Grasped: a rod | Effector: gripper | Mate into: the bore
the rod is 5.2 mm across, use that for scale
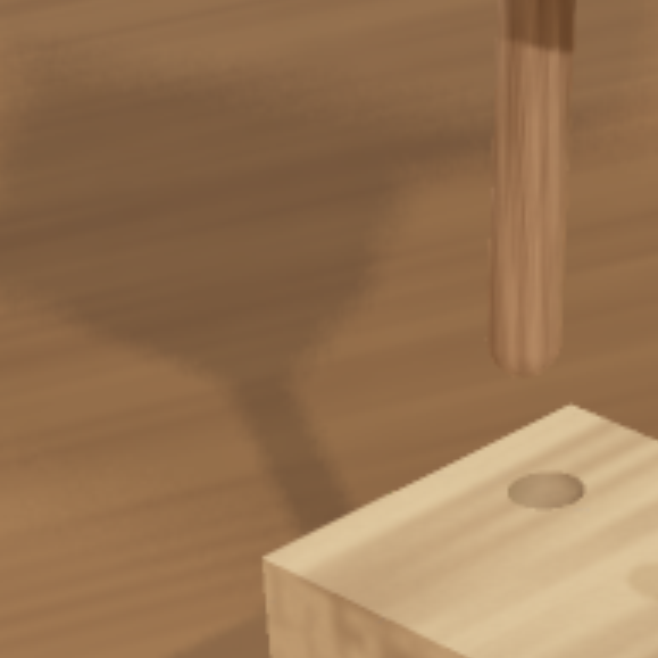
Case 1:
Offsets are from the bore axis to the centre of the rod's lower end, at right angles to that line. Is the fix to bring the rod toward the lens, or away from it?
Away from the lens, 8 mm.
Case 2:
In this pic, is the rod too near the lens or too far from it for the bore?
Too near
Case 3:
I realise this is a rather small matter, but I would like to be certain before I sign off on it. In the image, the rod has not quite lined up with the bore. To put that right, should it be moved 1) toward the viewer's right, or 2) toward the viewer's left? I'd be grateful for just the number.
1
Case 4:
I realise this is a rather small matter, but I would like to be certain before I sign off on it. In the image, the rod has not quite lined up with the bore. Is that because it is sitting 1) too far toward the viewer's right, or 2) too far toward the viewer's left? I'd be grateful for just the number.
2
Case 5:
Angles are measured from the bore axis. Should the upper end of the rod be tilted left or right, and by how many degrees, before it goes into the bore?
Left, 5 degrees
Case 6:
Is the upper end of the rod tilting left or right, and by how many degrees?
Right, 5 degrees
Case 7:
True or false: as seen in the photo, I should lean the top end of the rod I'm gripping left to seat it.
True
